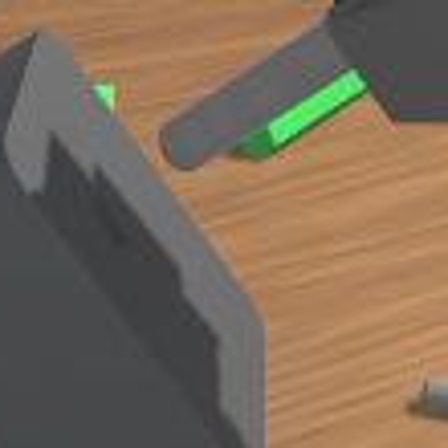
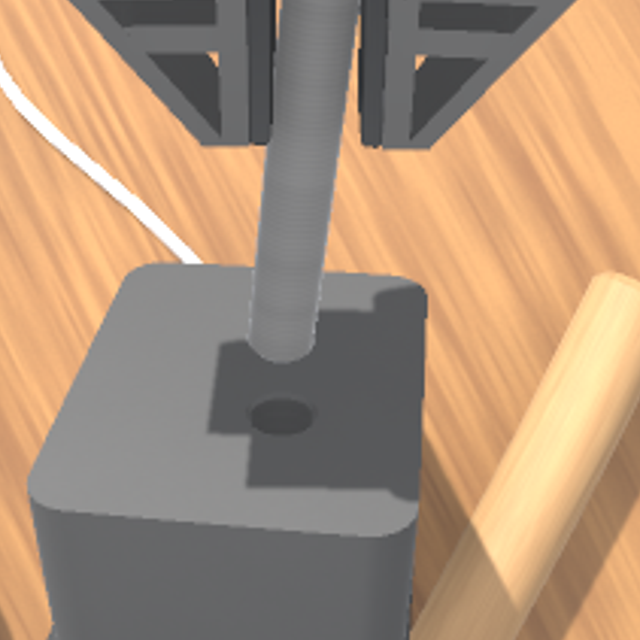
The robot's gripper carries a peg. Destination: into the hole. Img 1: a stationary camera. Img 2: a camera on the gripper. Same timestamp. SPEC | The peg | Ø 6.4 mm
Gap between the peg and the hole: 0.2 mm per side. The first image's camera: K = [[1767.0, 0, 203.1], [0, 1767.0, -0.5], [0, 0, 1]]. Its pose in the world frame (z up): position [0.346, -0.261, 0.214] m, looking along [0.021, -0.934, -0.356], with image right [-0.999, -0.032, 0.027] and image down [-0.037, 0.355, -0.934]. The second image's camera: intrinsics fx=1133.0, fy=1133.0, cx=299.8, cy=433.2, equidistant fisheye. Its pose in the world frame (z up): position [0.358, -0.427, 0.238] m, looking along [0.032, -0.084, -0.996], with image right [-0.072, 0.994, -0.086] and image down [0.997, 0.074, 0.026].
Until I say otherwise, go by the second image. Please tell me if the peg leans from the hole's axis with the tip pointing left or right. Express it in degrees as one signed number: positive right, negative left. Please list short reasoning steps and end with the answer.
Tip at [279, 348]
30 mm back along its center line: [312, 66]
If it were straight, that would be at [279, 53]
The difference has a component of 32.6 px right
At about 11.87 px/mm, that's 32.6 / 11.87 = 2.7 mm
Its back end leans asin(2.7 / 30) = 5° that way, so its tip points left
Final answer: -5

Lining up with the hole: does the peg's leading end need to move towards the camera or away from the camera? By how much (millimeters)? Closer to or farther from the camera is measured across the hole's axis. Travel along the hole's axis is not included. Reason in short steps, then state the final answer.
The second image: tip at [279, 348], hole at [281, 413]
The first image: tip at [170, 152], hole at [112, 220]
Let g be the gap along the axis, d the offset away from the second image's camera, and s the offset to the right in the second image
s ≈ -0.2 mm
In the second image it looks 6.4 mm out along the axis: 0.81 g + 0.58 d = 6.4
In the first image it looks -3.3 mm across the axis (down is positive): 0.88 d + 0.48 s = -3.3
Solving: g = 10.5 mm, d = -3.6 mm
Final answer: Away, 3.6 mm

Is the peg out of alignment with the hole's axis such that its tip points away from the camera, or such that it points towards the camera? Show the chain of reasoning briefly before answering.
If it were straight, the peg would be seen about 58° from end-on
It's seen about 52° from end-on
Its back end leans 58 - 52 = 6° towards the camera, so its tip points away from the camera
Final answer: Away
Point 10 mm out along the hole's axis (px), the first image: [185, 178]
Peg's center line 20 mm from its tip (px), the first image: [315, 59]
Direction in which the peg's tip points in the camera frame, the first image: [-0.78, 0.53, 0.34]
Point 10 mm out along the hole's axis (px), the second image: [281, 333]
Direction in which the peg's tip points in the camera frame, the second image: [-0.10, 0.74, 0.66]
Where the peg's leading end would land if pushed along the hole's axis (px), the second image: [279, 433]
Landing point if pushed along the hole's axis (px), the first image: [94, 197]
